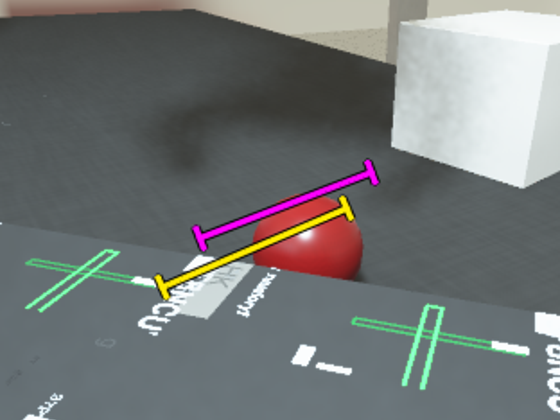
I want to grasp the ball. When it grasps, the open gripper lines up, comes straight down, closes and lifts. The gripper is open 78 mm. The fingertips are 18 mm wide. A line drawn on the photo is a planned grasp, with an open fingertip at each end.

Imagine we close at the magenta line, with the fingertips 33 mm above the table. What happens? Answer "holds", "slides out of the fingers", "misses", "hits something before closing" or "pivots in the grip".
slides out of the fingers
